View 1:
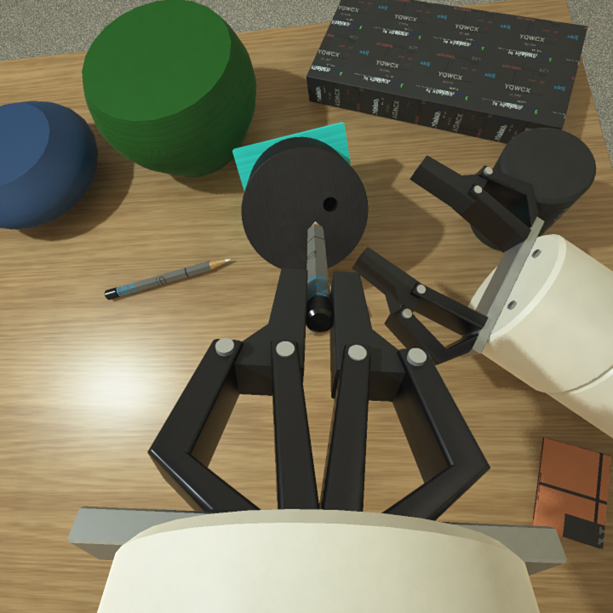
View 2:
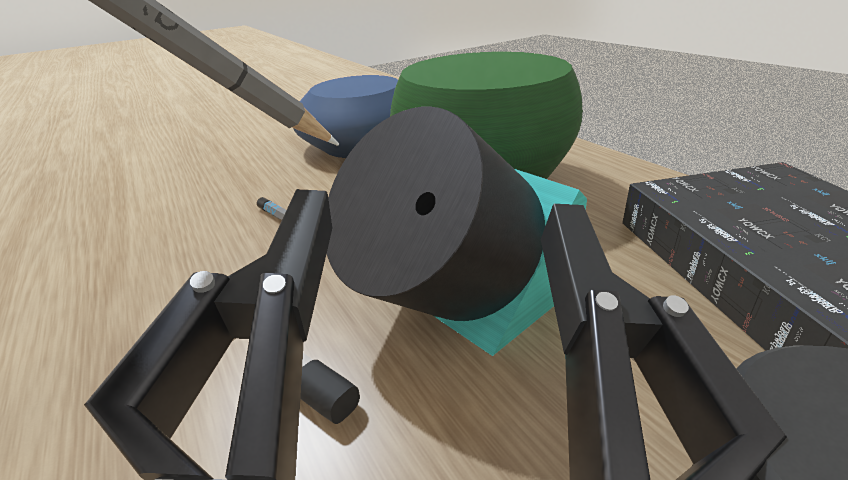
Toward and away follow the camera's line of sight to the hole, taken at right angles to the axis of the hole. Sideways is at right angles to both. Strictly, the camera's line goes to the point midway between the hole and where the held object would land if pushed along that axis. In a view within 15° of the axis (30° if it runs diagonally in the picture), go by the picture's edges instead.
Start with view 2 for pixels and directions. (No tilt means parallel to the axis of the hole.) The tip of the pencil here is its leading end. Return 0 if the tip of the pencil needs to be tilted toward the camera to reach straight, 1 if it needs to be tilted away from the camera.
1
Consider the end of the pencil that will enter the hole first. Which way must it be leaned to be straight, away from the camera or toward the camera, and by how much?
Away from the camera, 4.0°
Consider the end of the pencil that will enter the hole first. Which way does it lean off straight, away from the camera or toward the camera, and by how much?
Toward the camera, 4.0°
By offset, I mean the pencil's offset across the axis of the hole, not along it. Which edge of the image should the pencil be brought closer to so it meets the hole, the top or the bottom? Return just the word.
bottom
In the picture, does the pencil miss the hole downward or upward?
It misses upward in the picture.
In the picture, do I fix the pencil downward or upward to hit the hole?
Fix it downward in the picture.
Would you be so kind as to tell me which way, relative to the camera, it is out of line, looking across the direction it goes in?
Away from the camera
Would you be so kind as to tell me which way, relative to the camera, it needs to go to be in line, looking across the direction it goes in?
Toward the camera
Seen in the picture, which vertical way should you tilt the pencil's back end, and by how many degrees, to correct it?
Down, 1.8°
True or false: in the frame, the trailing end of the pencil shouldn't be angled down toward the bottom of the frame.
False
